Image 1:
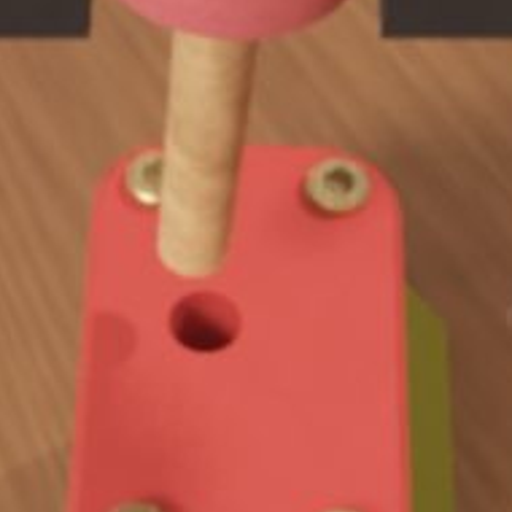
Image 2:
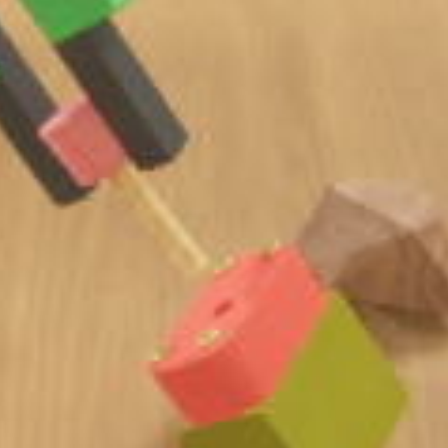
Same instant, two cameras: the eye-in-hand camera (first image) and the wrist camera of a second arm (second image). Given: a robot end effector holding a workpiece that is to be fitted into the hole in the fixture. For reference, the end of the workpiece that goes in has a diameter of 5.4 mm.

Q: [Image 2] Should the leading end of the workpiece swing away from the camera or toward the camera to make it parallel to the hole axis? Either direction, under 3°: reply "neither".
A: neither

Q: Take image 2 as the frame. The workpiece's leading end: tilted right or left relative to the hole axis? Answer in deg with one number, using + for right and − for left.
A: 3
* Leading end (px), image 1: (194, 247)
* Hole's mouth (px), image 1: (205, 321)
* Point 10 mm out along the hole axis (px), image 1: (207, 251)
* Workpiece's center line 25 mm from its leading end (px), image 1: (219, 10)
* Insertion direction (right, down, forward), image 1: [-0.03, 0.49, 0.87]
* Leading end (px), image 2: (199, 269)
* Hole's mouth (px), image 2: (222, 308)
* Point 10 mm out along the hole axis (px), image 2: (197, 274)
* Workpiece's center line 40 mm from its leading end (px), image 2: (87, 131)
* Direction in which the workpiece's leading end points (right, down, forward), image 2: [0.61, 0.74, 0.29]
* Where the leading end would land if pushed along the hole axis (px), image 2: (226, 306)
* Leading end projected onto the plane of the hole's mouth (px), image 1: (192, 324)
